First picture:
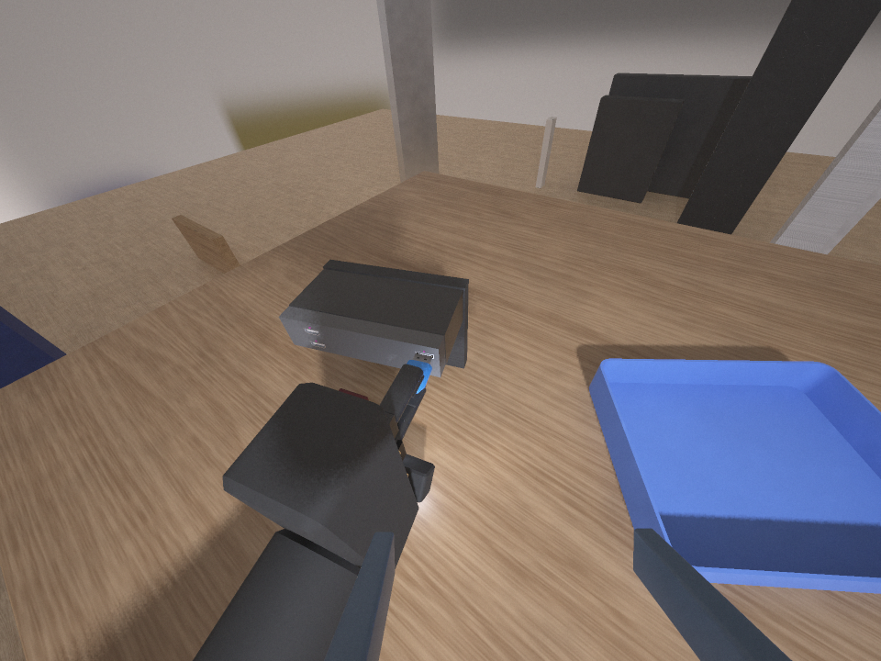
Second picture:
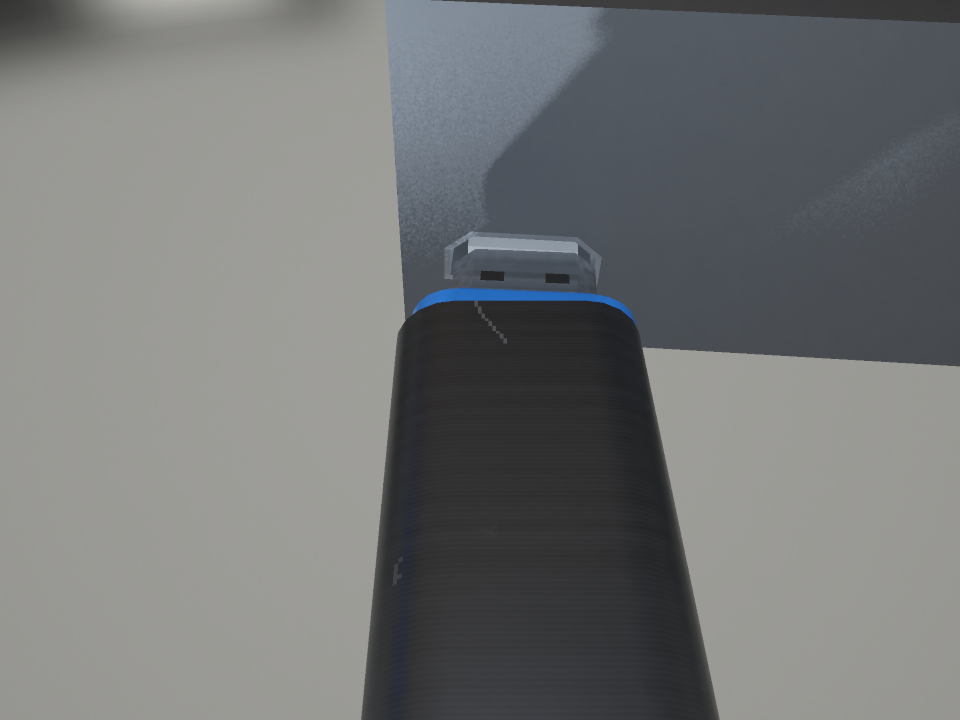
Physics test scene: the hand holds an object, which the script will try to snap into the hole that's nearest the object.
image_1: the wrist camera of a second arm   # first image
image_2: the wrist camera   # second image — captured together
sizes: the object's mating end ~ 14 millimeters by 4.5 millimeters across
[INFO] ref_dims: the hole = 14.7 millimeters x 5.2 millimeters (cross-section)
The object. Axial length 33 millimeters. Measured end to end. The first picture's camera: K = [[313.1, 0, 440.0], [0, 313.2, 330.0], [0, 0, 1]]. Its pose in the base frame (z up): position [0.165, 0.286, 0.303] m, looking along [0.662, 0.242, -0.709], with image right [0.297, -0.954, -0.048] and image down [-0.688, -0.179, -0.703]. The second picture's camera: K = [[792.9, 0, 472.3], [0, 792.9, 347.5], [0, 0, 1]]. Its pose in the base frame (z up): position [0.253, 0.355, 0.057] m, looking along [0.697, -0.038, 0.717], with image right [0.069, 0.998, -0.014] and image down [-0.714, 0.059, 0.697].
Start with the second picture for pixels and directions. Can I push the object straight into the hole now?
Yes. It's lined up and straight, so push it straight in.
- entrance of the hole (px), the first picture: [424, 355]
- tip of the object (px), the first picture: [424, 356]
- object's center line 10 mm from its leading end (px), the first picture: [419, 365]
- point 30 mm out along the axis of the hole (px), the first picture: [411, 385]
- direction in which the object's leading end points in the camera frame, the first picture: [0.30, -0.69, 0.66]
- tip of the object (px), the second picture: [524, 266]
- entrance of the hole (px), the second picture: [522, 259]
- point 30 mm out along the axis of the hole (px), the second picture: [511, 513]
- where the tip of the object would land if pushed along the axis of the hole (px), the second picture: [524, 260]
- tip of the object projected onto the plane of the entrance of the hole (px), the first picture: [424, 355]
